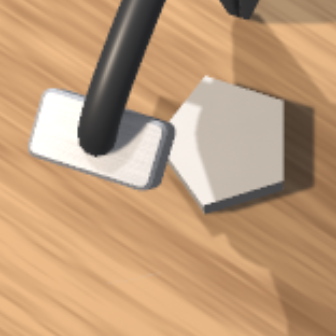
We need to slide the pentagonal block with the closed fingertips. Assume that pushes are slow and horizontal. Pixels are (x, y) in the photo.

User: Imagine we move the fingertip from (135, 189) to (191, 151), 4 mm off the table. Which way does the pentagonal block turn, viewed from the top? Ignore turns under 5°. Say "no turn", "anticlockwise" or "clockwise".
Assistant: clockwise
